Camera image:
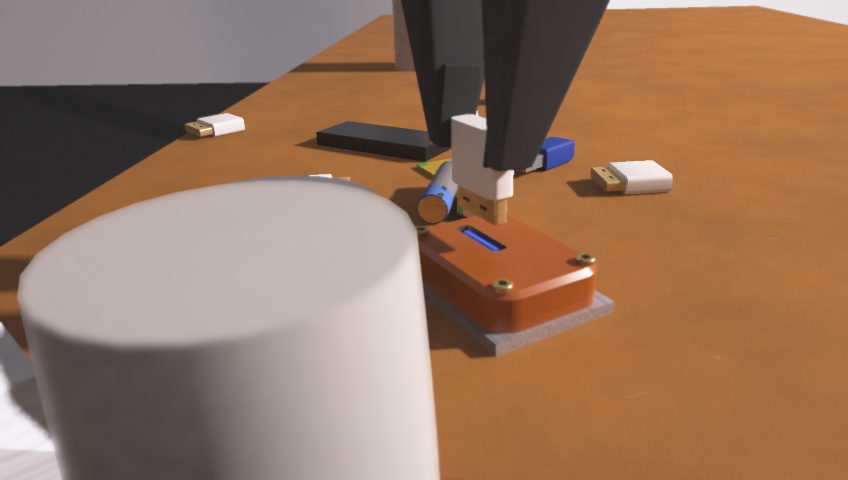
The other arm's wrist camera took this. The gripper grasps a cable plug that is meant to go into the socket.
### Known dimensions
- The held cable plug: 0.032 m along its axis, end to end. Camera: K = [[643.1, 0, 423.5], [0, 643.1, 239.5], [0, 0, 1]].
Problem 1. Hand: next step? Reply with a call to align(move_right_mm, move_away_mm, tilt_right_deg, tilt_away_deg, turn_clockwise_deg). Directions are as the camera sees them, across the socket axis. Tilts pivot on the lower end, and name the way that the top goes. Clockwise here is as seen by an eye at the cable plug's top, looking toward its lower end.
align(-0.1, 0.0, 0, 0, 0)

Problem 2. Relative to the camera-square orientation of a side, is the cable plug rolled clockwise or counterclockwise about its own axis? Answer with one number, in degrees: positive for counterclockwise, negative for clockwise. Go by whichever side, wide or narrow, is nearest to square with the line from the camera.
35
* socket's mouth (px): (480, 237)
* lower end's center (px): (481, 213)
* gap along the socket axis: 9.2 mm
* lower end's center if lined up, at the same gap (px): (480, 213)
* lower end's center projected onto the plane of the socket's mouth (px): (481, 237)
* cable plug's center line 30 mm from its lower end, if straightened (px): (481, 129)
